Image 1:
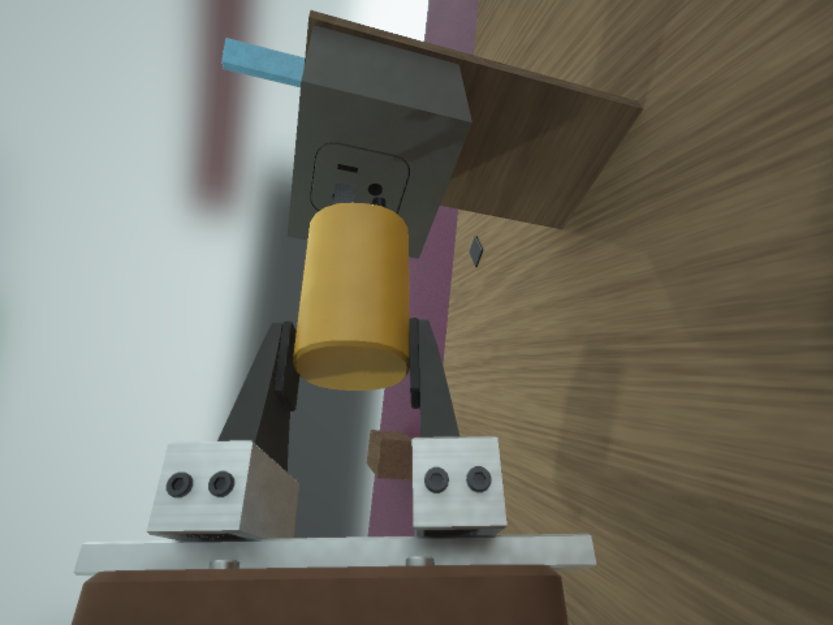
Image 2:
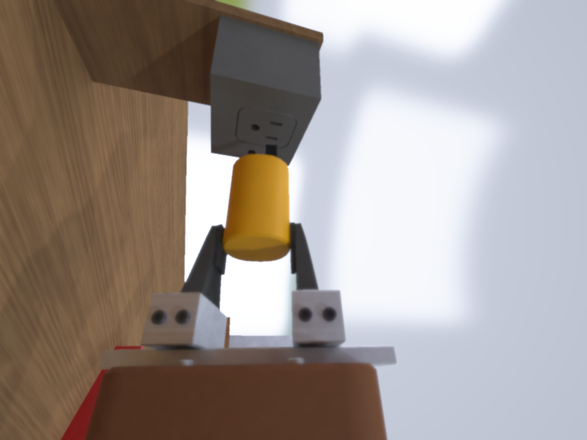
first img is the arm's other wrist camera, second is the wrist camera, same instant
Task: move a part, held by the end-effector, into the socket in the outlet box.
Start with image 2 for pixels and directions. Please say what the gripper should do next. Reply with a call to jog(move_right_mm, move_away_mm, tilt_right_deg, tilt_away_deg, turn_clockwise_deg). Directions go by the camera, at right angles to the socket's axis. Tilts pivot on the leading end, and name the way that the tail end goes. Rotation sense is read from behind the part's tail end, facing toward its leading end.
jog(0.9, -4.3, 0, 8, 10)
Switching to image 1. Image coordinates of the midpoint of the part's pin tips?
[361, 200]
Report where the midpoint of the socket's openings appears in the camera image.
[359, 186]
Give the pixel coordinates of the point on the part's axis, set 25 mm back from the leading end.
[358, 260]
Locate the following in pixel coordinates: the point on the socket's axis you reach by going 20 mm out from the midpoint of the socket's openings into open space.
[357, 223]
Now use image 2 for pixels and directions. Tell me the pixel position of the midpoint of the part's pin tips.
[262, 152]
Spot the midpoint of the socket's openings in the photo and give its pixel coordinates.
[265, 129]
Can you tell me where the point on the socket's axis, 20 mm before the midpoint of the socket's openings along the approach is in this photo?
[263, 158]
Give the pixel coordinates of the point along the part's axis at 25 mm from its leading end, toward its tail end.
[260, 187]
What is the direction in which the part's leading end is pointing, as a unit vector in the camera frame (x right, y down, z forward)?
[-0.01, -0.86, 0.51]
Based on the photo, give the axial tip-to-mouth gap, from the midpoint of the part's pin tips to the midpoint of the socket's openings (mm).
13.2
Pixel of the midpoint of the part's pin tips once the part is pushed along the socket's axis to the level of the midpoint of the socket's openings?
[263, 134]
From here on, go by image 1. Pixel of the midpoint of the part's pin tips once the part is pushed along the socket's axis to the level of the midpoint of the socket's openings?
[362, 176]
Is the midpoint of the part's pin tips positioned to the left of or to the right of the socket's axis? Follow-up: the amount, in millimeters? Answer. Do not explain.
1.0 mm right
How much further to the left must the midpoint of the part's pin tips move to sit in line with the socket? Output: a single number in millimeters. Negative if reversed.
+1.0
